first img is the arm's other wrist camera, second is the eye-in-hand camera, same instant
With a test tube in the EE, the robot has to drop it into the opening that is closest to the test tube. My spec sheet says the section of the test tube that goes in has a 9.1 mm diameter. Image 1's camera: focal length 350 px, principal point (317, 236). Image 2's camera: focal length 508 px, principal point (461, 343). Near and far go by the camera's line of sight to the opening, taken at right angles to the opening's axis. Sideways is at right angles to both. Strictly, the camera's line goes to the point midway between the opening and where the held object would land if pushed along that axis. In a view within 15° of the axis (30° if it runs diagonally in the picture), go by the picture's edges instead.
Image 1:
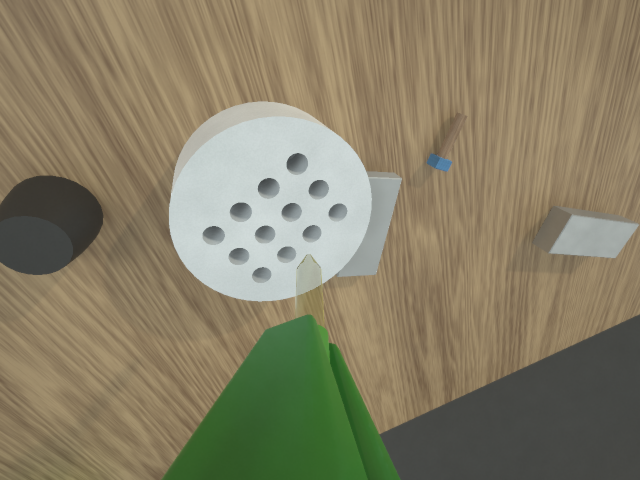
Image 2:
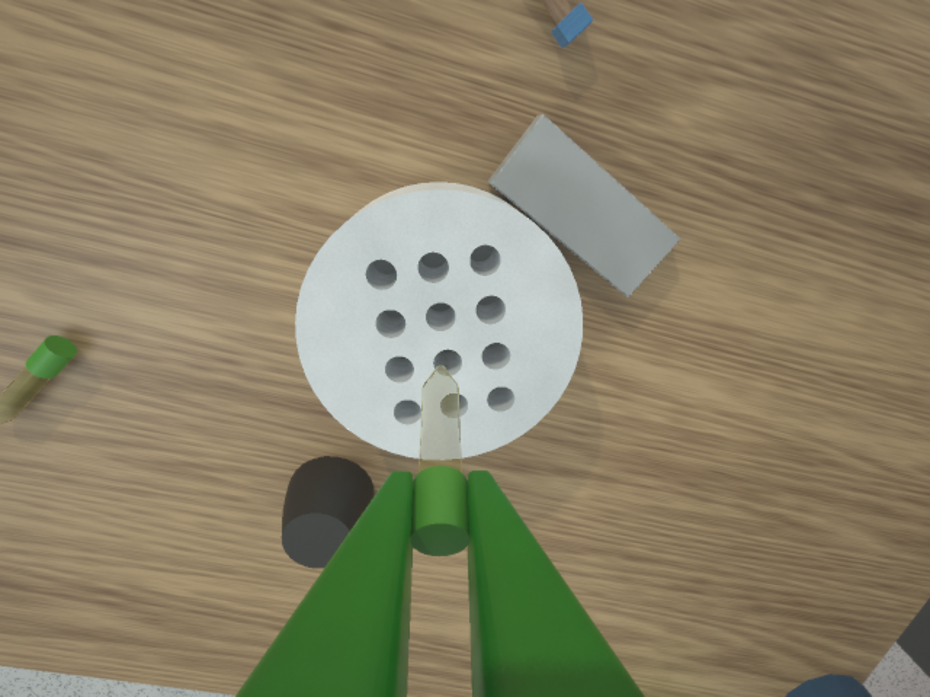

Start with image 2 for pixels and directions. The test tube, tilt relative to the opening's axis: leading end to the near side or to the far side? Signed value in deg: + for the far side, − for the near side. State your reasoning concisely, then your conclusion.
If it were straight, the test tube would be seen about 24° from end-on
It's seen about 40° from end-on
Its tail end leans 40 - 24 = 16° to the far side, so its leading end points to the near side
Answer: -16
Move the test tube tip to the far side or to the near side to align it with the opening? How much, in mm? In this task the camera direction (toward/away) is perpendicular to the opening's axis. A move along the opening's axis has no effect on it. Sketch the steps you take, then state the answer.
Image 2: leading end at (440, 368), opening at (440, 317)
Image 1: leading end at (308, 256), opening at (291, 212)
Let g be the gap along the axis, d the offset away from image 2's camera, and s the offset to the right in image 2
s ≈ -0.6 mm
In image 2 it looks 13.3 mm out along the axis: 0.31 g + 0.95 d + 0.01 s = 13.3
In image 1 it looks 17.6 mm out along the axis: 0.49 g + 0.12 d + 0.87 s = 17.6
Solving: g = 36.5 mm, d = 2.1 mm
Answer: 2.1 mm to the near side
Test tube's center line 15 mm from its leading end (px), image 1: (309, 284)
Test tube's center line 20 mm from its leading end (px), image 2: (440, 425)
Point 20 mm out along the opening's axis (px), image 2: (441, 338)
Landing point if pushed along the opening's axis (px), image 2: (439, 322)
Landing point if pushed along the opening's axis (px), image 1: (287, 214)
